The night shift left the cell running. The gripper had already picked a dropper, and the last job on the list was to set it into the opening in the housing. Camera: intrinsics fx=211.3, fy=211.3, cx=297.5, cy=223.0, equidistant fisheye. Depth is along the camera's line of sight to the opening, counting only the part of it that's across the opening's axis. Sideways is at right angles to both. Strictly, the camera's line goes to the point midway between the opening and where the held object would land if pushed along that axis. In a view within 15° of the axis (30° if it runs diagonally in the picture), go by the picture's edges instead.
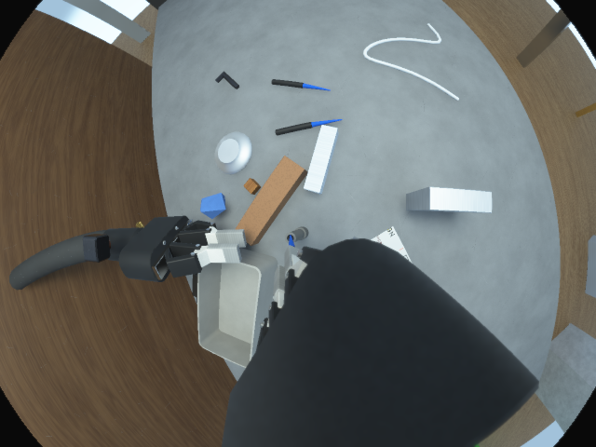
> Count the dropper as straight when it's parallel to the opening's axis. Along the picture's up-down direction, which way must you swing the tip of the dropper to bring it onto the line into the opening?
Downward

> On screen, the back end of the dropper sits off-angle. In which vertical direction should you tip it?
Up

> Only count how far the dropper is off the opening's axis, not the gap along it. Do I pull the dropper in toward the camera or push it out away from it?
Push it out away from the camera, 2 mm.

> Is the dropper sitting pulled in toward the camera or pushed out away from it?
Pulled in toward the camera, 2 mm.

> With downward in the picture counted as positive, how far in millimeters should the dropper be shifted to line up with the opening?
+3 mm

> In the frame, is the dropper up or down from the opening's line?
It's up from the line in the frame.

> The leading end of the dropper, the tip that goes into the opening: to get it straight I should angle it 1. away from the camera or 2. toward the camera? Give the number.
2

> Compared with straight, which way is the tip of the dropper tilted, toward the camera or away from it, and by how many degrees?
Away from the camera, 12°
